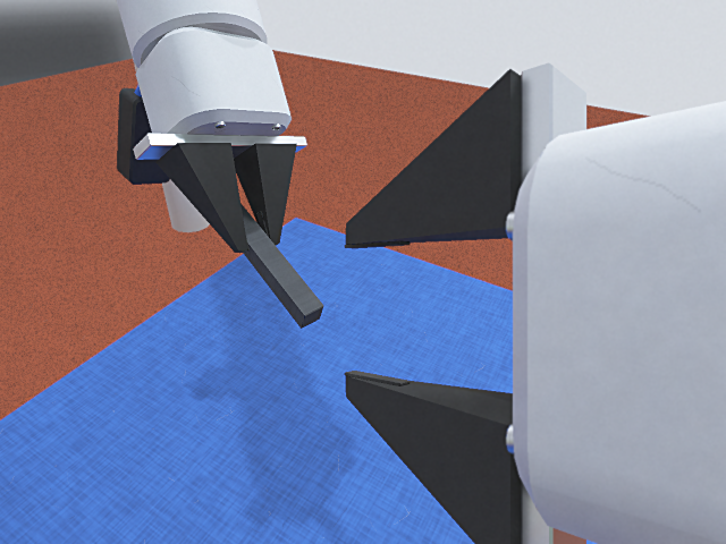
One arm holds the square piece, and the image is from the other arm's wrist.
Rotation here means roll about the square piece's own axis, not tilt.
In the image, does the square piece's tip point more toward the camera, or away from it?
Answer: Toward
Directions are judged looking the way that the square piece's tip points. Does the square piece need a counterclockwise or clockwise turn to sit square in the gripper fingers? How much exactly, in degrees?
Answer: Counterclockwise, 15 deg
